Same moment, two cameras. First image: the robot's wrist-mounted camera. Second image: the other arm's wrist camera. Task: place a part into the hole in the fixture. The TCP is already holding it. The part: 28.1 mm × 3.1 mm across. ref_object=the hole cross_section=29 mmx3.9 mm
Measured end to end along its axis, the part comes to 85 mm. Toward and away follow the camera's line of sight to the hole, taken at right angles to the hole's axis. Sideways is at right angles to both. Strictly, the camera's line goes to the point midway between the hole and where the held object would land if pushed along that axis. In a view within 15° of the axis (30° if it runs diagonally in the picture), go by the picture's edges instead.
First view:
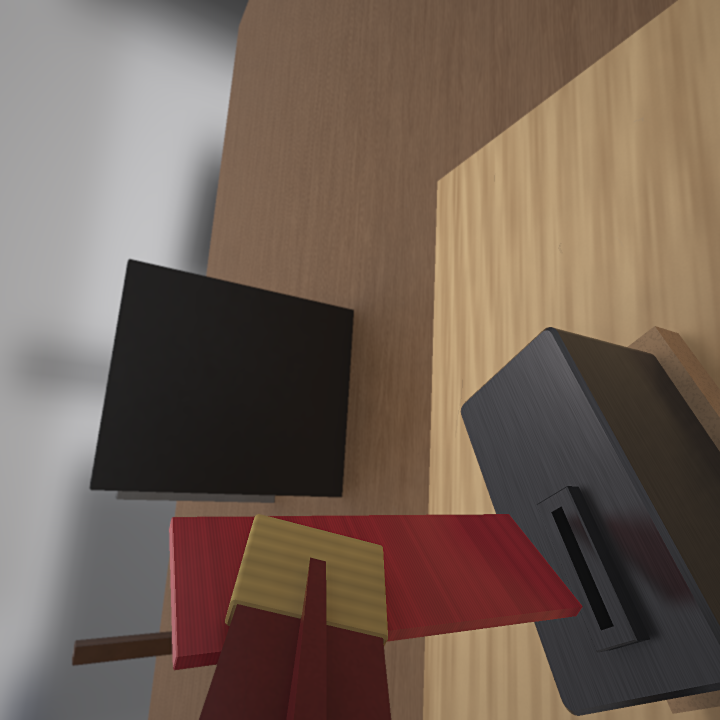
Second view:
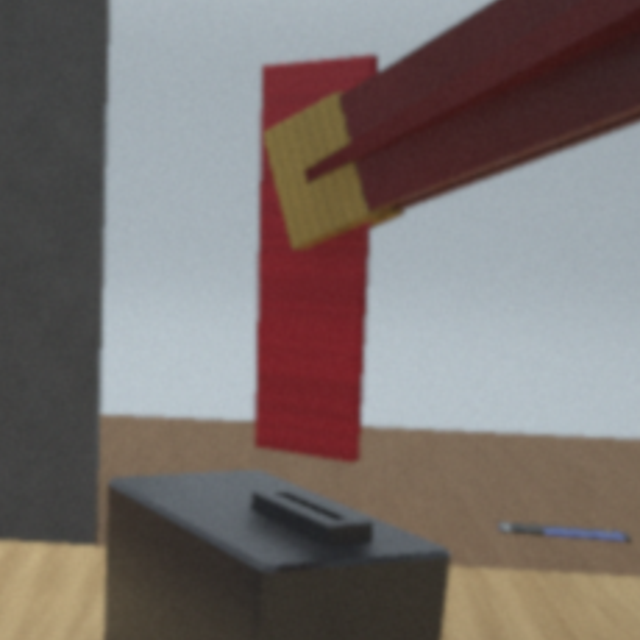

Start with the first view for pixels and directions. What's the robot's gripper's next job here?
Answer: Tilt the part's back end 3° nearer to the camera, pivoting on its tip. Twist it 24° clockwise, as seen from its back end. Move the part 1.4 mm toward the bottom of the picture and 1.6 mm nearer to the camera. Then slide it straight in.
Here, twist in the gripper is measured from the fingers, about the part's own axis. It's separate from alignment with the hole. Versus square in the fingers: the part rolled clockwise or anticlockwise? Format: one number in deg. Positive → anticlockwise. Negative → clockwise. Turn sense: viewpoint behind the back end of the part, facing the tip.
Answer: 0
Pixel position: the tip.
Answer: (540, 560)
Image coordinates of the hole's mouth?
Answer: (580, 564)
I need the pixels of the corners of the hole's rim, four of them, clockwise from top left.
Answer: (551, 512), (561, 506), (614, 626), (600, 630)
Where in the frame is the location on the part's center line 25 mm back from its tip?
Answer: (457, 565)
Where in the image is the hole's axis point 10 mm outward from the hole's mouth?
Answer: (552, 566)
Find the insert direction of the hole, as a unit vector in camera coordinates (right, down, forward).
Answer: [0.87, 0.15, 0.46]
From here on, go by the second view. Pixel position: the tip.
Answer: (305, 454)
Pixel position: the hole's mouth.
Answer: (309, 505)
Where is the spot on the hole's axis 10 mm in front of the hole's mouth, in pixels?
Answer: (313, 463)
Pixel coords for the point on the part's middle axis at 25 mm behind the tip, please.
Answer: (309, 345)
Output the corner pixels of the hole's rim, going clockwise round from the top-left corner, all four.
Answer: (273, 493), (287, 492), (349, 519), (334, 520)
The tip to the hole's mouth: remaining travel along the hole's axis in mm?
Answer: 12.0 mm
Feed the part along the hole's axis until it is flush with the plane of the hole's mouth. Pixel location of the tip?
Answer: (301, 504)
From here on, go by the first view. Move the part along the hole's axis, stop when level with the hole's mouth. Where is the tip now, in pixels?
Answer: (573, 558)
